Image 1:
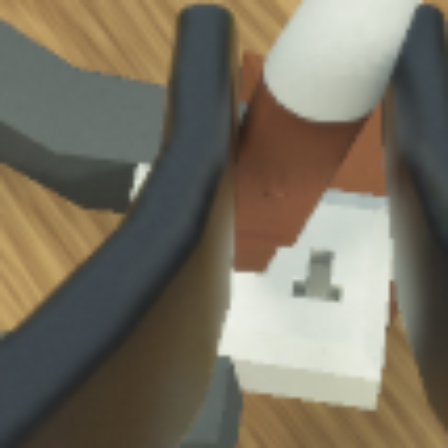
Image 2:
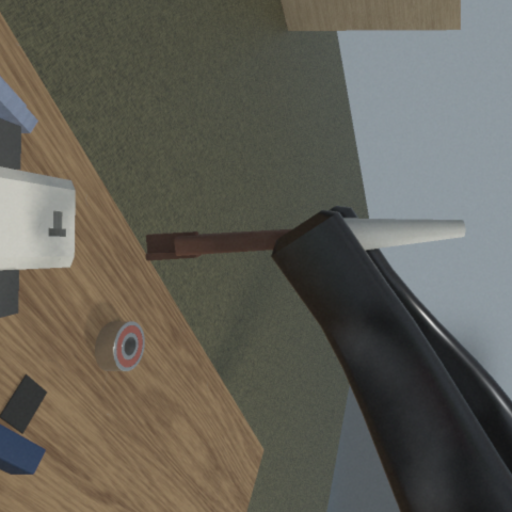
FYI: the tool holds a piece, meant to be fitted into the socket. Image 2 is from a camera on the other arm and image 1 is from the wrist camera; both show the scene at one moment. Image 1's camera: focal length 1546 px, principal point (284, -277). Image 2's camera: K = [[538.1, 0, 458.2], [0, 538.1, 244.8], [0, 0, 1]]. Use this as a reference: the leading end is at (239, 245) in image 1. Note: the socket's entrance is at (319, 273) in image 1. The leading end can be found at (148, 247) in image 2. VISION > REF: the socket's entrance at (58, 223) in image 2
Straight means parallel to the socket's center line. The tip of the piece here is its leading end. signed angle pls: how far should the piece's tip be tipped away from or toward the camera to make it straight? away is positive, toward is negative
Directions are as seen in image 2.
+11.0°
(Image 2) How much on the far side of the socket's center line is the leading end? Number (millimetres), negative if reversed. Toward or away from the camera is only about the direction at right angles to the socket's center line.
-7
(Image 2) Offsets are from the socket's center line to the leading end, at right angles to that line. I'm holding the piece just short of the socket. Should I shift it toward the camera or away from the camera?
I should shift it away from the camera.
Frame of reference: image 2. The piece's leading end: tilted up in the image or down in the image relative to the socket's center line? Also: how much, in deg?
down, 4.0°
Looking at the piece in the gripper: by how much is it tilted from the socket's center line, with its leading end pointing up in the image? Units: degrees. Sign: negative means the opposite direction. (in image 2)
-4.0
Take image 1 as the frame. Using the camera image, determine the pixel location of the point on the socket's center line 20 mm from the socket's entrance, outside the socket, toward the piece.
(323, 211)
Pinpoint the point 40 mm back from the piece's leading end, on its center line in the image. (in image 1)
(338, 49)
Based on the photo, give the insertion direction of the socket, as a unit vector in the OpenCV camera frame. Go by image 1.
[0.00, 0.58, 0.82]
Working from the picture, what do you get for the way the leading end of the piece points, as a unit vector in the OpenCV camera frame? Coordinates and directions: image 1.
[-0.20, 0.60, 0.77]
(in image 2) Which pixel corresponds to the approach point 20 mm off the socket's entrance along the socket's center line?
(161, 224)
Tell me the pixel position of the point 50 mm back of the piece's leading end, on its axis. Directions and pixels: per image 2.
(411, 231)
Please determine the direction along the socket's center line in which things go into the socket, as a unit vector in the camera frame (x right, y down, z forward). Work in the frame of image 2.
[-1.00, -0.01, -0.05]
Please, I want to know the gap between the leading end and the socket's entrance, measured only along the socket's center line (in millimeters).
21 mm
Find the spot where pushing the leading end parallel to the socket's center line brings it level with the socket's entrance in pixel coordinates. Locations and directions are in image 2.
(31, 246)
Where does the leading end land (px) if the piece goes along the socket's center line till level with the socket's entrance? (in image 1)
(244, 309)
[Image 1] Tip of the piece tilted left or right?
Left
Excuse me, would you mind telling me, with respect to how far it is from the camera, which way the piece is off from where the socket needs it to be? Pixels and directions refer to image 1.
Too near the camera
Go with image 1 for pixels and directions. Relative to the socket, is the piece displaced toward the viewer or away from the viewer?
Toward the viewer
